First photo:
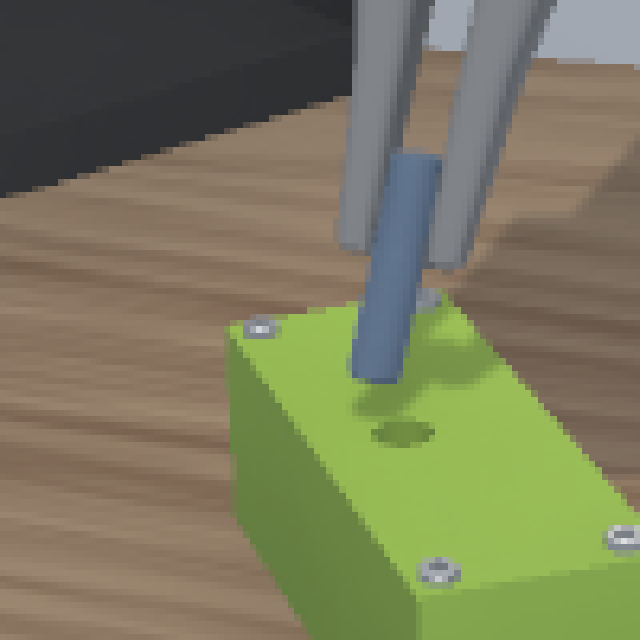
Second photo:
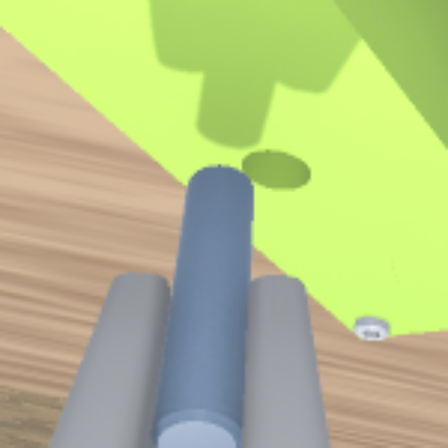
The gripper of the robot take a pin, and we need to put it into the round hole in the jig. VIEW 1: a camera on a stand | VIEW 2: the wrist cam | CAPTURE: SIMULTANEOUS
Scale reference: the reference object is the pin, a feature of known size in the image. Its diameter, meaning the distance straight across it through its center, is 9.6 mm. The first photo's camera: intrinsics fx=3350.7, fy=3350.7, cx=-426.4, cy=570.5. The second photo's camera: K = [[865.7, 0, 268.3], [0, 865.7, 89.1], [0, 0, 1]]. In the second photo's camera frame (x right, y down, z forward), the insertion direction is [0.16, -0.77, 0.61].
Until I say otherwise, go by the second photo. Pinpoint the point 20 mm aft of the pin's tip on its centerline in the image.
(211, 291)

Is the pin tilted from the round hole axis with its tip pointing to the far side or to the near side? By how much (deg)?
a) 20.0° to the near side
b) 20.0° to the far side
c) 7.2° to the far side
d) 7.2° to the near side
b

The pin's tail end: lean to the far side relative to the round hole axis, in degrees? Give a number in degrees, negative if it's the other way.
-20.0

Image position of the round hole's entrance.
(276, 170)

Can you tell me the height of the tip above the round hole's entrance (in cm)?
0.8 cm

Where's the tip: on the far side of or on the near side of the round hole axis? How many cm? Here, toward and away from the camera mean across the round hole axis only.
Near side, 0.4 cm

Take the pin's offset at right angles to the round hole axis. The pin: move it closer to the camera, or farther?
Farther

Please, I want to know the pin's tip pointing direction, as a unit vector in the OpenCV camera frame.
[0.01, -0.54, 0.84]

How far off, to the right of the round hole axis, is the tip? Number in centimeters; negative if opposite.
-0.7

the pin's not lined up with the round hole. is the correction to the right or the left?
to the right

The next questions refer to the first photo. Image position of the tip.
(372, 379)

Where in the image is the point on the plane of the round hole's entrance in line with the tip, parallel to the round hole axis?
(373, 417)

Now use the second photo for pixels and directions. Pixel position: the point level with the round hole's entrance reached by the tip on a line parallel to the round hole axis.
(230, 144)

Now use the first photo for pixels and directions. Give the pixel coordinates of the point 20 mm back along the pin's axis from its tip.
(395, 271)

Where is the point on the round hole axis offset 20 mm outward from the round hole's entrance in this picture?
(400, 332)

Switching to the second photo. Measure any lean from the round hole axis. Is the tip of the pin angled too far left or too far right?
Too far left

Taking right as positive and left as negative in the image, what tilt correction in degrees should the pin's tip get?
5.6°

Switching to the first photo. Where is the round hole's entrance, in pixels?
(403, 433)

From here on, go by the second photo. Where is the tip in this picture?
(220, 188)

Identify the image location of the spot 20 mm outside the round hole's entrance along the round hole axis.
(253, 291)

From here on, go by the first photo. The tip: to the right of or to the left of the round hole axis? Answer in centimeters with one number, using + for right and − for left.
-0.5

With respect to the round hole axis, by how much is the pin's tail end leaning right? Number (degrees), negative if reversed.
+12.9

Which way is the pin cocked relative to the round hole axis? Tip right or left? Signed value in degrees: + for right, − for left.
-12.9
